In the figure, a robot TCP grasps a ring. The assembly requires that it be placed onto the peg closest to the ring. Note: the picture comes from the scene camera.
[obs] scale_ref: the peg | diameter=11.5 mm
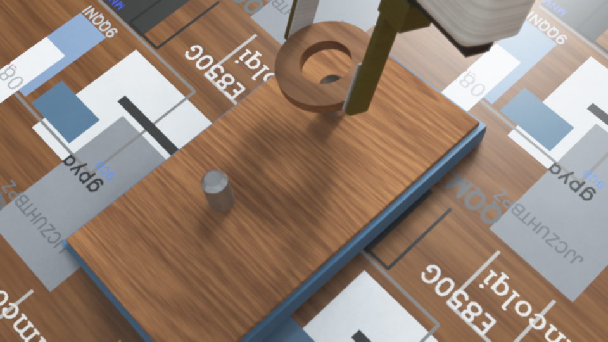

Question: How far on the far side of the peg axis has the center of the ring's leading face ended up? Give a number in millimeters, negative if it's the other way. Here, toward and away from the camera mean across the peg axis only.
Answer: +0.2

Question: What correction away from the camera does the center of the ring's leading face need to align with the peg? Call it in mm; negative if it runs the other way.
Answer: -0.2

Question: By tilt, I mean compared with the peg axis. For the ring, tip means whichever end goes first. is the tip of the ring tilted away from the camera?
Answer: yes

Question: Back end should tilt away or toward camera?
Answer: away

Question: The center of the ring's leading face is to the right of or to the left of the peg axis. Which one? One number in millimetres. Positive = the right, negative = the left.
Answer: -1.2

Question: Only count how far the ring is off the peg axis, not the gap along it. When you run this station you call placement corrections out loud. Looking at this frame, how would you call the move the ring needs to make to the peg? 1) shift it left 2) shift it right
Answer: 2
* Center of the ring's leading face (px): x=327, y=70
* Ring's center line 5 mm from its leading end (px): x=325, y=63
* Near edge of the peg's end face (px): x=332, y=88
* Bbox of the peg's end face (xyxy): [323, 74, 340, 88]
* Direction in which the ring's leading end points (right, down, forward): [0.17, 0.48, 0.86]
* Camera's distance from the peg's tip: 35.9 cm
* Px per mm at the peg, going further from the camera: 1.8
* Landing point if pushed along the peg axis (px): x=329, y=81
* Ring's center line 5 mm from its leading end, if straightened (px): x=326, y=63
